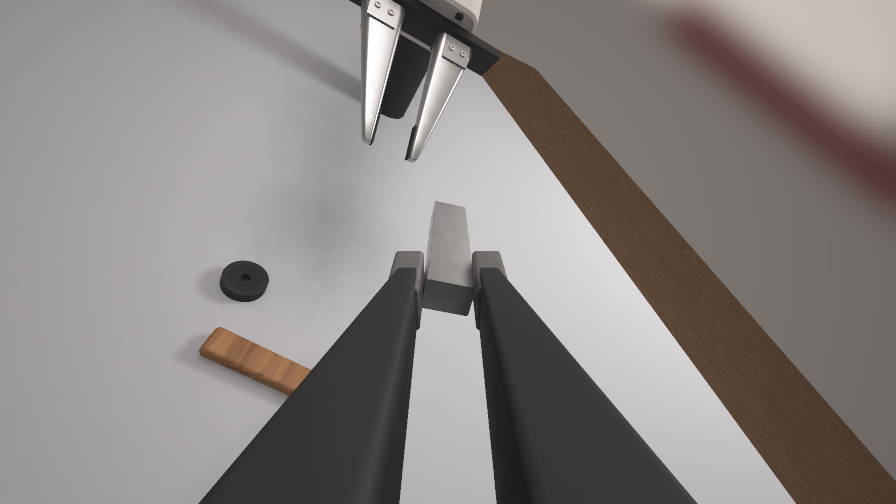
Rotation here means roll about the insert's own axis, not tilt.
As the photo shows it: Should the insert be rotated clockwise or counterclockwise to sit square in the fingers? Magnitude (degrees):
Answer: counterclockwise, 13 degrees
